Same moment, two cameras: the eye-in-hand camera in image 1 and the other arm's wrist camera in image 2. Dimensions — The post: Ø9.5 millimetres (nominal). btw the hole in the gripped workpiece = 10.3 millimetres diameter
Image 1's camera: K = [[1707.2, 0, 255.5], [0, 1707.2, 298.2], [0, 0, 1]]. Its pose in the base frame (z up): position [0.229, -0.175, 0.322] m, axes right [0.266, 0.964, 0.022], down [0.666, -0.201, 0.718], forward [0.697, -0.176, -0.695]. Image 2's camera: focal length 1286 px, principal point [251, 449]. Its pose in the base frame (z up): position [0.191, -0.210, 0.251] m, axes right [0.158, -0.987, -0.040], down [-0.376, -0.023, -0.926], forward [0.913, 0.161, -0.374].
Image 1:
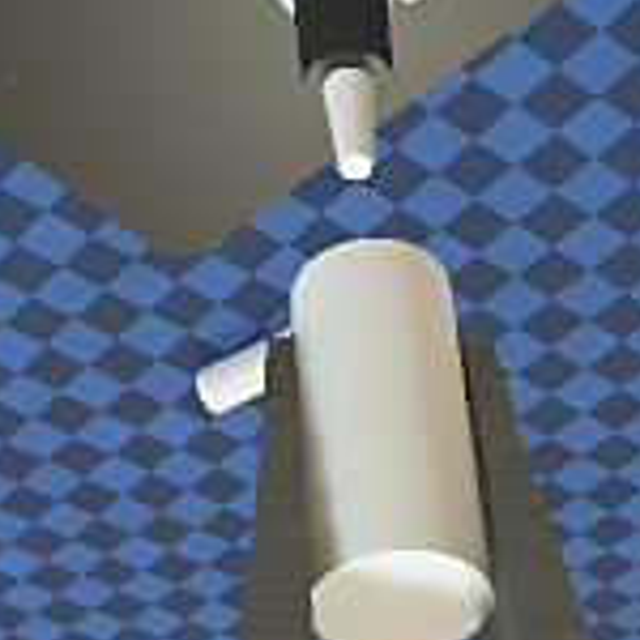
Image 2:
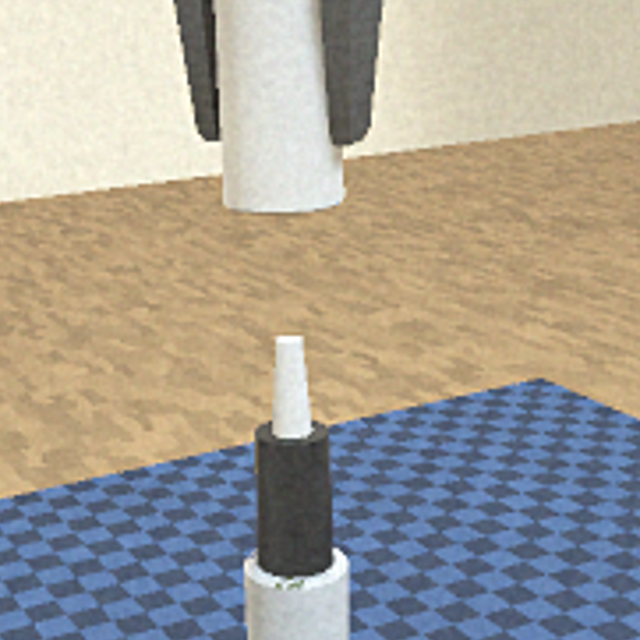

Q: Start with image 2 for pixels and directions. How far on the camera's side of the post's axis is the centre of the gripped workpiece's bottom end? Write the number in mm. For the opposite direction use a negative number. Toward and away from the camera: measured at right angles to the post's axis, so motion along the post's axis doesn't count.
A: 0
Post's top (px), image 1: [356, 167]
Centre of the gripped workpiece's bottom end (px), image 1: [370, 292]
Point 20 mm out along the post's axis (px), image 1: [371, 332]
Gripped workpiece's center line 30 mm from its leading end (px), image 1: [399, 598]
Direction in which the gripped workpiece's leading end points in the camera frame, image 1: [-0.02, -0.72, 0.70]
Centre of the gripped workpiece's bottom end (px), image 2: [283, 202]
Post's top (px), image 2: [289, 338]
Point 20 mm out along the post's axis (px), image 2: [283, 159]
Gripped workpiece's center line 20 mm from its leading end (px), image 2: [278, 7]
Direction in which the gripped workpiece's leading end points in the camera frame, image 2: [0.04, 0.93, 0.38]
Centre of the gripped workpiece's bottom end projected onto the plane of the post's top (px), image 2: [287, 338]
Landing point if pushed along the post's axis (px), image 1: [358, 168]
